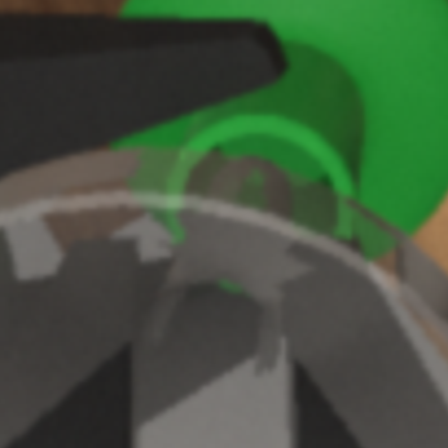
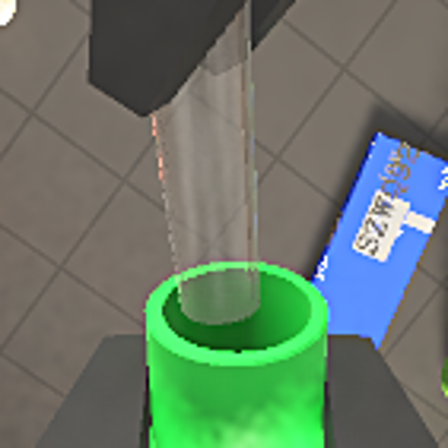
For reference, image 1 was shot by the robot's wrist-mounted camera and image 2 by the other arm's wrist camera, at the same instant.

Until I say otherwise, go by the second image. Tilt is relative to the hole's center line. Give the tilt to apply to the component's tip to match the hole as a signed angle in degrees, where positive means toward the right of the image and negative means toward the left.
-4°

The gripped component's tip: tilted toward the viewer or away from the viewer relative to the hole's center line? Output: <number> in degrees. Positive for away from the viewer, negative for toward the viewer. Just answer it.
-3

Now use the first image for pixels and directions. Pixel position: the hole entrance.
(259, 208)

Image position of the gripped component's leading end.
(251, 196)

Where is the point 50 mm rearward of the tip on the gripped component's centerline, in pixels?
(206, 363)

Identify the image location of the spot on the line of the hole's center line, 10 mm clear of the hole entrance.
(251, 242)

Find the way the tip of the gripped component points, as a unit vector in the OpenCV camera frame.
[0.10, -0.36, 0.93]

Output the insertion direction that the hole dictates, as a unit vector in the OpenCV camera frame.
[0.13, -0.44, 0.89]

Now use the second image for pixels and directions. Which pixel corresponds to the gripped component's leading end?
(220, 303)

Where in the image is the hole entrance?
(237, 308)

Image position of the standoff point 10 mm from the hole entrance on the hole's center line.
(237, 239)

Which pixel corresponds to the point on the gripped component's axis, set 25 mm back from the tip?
(202, 113)

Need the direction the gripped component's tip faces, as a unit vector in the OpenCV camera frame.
[0.07, 0.83, 0.55]

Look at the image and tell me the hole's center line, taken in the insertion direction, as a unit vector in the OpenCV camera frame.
[0.00, 0.80, 0.60]

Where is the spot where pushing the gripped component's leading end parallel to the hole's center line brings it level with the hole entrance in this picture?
(220, 308)

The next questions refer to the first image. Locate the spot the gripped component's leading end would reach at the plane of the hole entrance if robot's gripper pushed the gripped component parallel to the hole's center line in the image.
(251, 193)

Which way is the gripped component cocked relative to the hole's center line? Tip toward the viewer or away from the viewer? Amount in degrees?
Away, 5°

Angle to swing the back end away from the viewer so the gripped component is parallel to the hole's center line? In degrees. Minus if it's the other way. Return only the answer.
+5
